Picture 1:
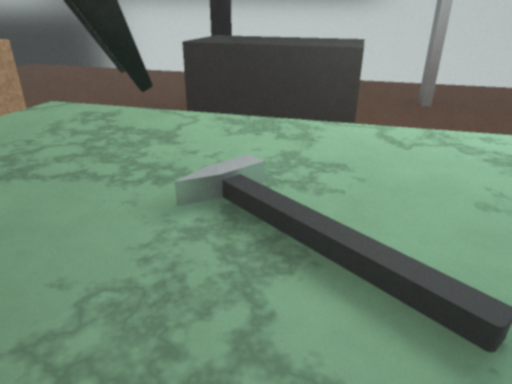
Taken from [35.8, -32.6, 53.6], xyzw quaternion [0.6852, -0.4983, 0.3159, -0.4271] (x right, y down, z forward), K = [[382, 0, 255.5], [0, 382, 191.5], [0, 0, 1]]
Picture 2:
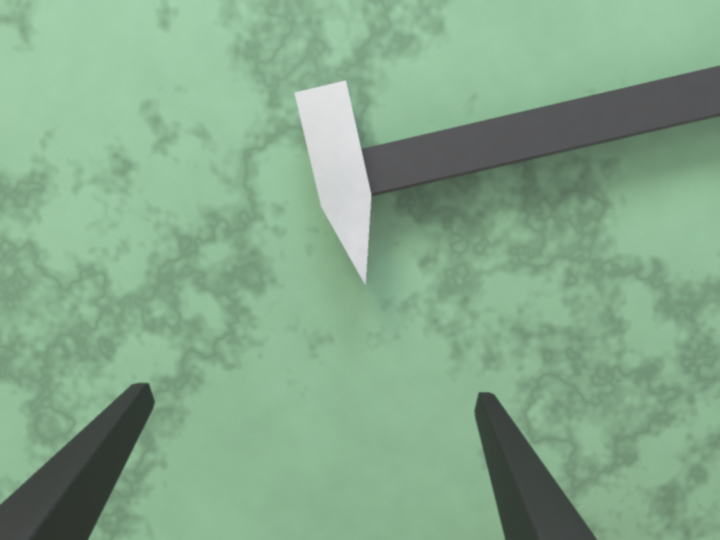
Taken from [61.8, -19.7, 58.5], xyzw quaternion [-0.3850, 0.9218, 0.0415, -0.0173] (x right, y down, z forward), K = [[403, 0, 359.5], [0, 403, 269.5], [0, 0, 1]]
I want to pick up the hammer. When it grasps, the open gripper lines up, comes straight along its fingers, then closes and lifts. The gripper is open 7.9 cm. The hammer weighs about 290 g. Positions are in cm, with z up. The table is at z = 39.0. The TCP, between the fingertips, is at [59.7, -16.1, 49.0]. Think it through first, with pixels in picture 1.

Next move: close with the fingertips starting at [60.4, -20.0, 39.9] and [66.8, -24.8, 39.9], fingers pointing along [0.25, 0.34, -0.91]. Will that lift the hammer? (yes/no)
Open fingertips: [198, 197] and [275, 175]
Their height above the table: 0.9 cm
Way in: clear.
The fingers overlap it by 1.0 cm from their tips.
Width at the pads: 1.9 cm
Once gripped, the pads press on it head-on.
Weight: about 290 g
Center of mass: [238, 184]
The pads can hold that.
Answer: yes
